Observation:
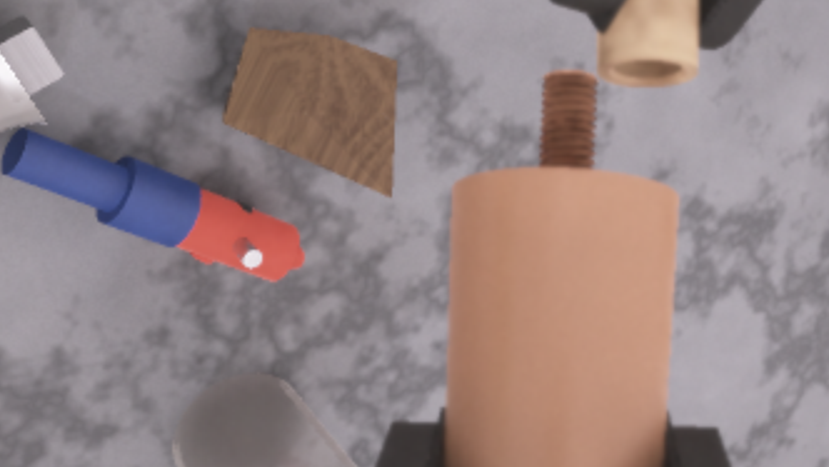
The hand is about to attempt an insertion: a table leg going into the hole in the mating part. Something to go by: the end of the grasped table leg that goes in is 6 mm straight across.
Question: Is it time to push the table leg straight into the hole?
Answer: No. Shift the table leg 8.3 mm to the right and 2.0 mm further from the camera. Then slide it straight in.
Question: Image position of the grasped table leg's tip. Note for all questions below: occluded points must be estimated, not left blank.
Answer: (570, 77)
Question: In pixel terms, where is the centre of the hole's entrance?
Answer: (647, 72)
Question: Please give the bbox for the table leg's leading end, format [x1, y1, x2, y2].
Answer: [543, 69, 597, 85]
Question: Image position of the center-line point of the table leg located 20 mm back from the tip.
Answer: (562, 263)
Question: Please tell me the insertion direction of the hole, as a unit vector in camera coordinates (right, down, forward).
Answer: [0.02, -0.97, 0.23]
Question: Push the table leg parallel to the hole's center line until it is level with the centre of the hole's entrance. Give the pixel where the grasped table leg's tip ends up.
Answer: (570, 66)
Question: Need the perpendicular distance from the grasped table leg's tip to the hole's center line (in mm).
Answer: 8.5 mm
